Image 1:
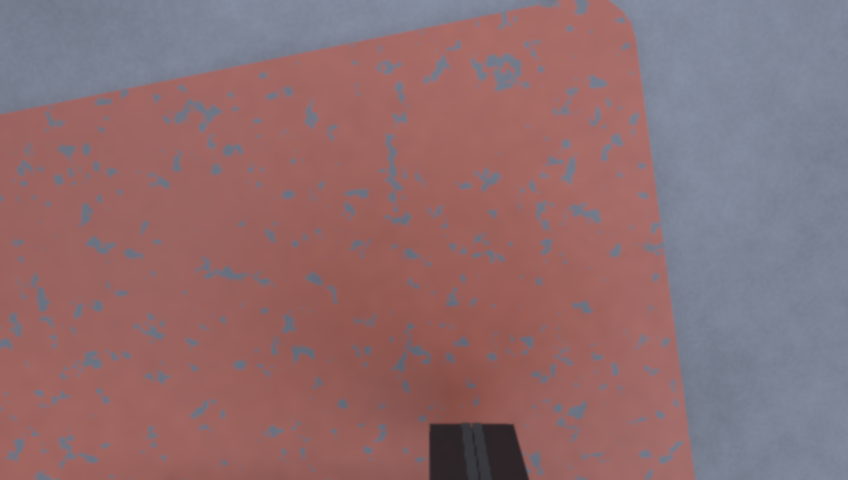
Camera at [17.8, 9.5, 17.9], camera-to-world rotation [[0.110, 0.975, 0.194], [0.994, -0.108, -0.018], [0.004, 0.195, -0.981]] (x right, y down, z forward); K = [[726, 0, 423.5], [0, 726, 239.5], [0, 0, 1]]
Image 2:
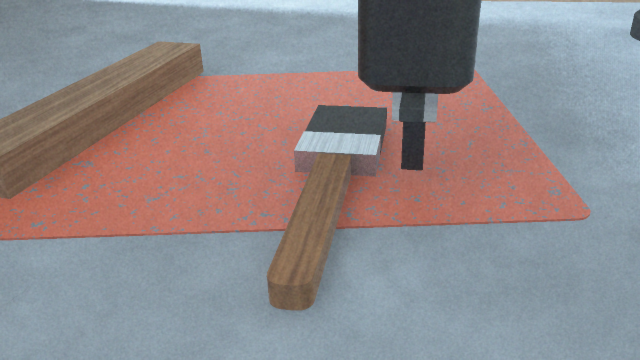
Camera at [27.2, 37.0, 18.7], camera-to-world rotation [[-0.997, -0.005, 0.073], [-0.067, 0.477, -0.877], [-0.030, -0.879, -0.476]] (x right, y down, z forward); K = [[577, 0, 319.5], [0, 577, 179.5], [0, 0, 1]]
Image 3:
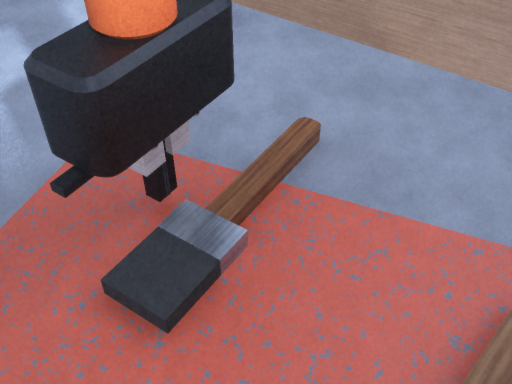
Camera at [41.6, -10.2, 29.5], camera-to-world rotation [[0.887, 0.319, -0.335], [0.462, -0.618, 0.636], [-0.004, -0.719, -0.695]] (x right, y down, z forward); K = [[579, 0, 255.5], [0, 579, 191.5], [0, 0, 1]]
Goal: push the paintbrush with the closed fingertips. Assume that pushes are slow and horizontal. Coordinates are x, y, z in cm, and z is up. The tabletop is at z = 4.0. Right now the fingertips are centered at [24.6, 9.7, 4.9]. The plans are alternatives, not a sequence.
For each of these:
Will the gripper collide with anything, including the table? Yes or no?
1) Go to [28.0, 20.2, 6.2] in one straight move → No
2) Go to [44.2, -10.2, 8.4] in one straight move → Yes
